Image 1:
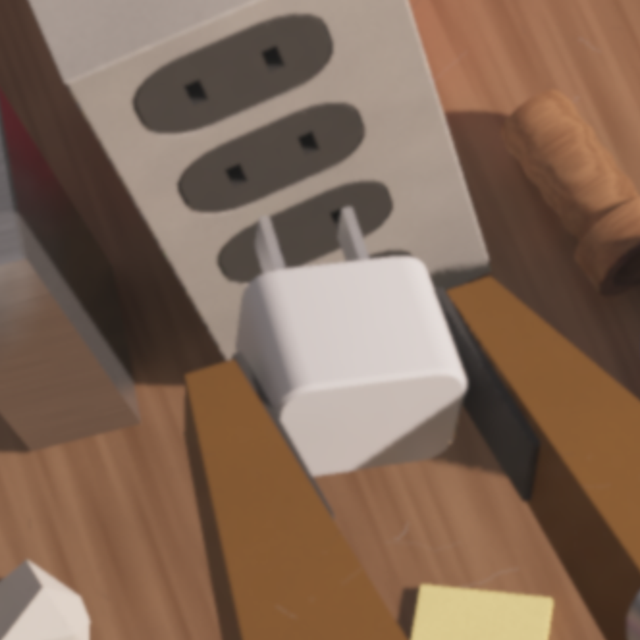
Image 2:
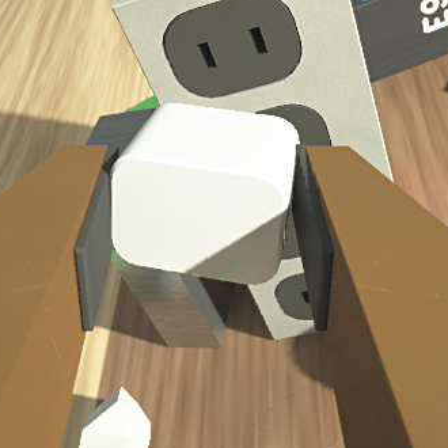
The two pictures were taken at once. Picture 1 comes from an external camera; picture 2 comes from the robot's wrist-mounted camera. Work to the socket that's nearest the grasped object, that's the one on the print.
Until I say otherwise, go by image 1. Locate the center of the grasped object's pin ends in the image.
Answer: (302, 224)
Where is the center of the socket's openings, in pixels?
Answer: (234, 76)
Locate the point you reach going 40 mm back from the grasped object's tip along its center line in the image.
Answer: (368, 425)
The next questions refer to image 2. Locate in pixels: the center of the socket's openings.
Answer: (232, 48)
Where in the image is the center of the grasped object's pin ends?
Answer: (236, 124)
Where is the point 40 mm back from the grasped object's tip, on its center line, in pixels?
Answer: (194, 222)
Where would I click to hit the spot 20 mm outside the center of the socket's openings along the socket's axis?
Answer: (233, 97)
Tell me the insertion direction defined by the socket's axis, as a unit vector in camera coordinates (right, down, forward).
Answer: [0.01, -0.63, 0.77]
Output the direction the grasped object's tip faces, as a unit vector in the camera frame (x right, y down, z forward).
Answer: [0.18, -0.41, 0.89]
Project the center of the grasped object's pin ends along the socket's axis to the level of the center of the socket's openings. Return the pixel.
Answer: (235, 56)
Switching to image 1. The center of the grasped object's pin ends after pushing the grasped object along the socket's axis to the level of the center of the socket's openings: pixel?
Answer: (237, 82)
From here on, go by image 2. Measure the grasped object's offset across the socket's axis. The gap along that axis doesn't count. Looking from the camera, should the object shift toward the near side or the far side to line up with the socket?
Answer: Near side
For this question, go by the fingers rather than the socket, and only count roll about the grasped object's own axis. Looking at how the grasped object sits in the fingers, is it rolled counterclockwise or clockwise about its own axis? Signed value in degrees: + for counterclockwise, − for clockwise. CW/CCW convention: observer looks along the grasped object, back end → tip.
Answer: -4
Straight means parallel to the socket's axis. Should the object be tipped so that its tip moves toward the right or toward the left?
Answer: Its tip should move toward the left.
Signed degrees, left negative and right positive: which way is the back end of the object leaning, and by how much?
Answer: -10°
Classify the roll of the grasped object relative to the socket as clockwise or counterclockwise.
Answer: Clockwise
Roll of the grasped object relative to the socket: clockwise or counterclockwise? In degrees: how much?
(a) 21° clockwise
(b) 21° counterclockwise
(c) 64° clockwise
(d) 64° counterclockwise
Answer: a
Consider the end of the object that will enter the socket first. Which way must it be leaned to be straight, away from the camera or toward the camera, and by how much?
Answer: Toward the camera, 15°
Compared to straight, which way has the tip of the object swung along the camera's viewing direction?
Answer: Away from the camera
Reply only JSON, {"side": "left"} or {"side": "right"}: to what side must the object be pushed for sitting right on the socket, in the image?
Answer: {"side": "left"}
